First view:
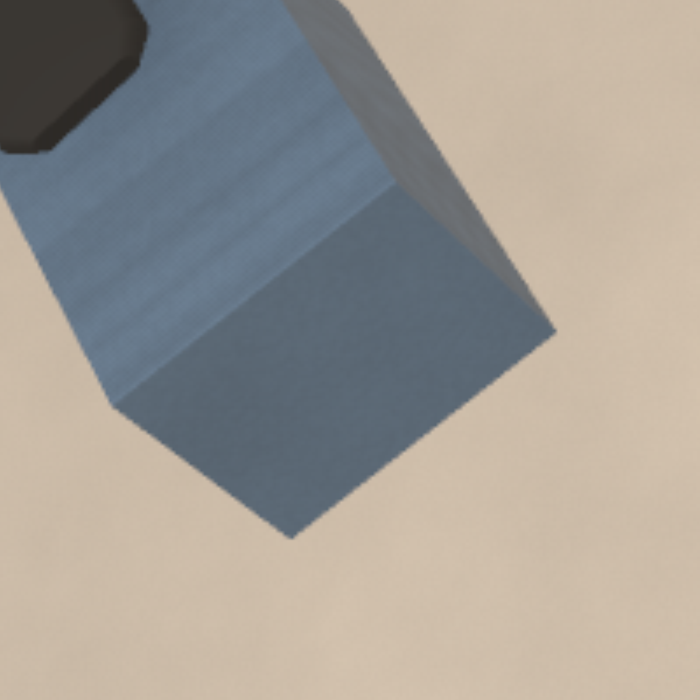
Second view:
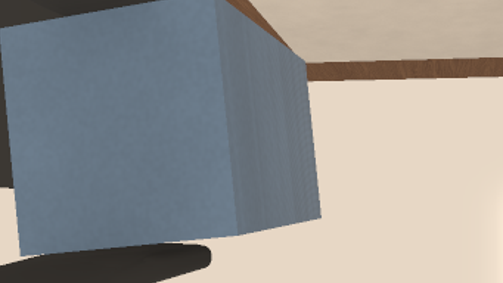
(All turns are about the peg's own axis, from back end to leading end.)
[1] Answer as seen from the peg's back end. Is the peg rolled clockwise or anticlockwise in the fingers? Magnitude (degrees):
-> 6 degrees anticlockwise
